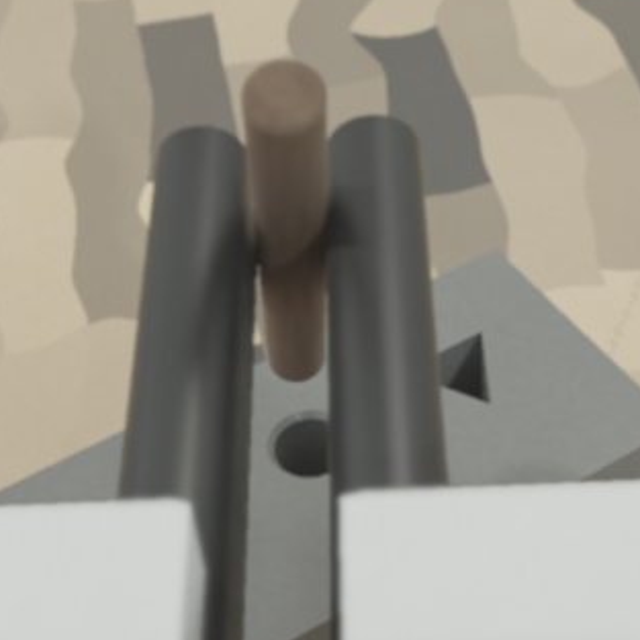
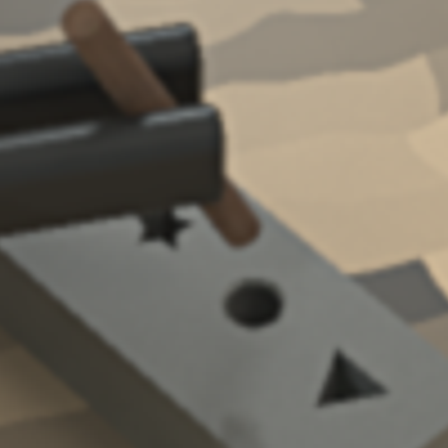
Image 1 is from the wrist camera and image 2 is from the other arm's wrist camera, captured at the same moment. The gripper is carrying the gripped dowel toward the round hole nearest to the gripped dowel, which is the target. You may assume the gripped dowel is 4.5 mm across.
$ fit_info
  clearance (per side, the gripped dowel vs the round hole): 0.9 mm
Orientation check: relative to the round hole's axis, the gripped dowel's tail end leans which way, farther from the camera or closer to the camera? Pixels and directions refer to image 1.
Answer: closer
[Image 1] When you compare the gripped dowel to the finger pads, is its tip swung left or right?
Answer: left
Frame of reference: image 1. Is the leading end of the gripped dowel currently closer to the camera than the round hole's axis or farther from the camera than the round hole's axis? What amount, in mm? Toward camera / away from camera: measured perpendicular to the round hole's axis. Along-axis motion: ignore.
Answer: 1.2 mm closer
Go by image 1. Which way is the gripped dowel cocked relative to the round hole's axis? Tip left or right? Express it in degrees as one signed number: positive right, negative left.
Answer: -1.4
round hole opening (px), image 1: (310,443)
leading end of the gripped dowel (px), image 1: (296,356)
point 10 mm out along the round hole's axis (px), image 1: (300,365)
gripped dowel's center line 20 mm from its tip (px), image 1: (291,258)
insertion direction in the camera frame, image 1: [0.10, 0.73, 0.68]
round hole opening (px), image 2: (253,303)
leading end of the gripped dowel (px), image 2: (243,231)
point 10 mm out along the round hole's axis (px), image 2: (254,244)
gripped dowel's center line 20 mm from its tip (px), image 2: (171,136)
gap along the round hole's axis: 12.4 mm
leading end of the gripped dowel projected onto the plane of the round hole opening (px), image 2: (242,304)
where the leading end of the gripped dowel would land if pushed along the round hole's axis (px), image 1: (308,455)
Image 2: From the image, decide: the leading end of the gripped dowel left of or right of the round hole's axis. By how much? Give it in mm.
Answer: 1.2 mm left
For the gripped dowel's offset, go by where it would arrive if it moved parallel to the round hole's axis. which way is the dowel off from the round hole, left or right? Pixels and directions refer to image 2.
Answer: left
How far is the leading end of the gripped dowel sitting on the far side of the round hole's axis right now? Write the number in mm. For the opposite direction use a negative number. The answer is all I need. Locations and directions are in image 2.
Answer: -0.2
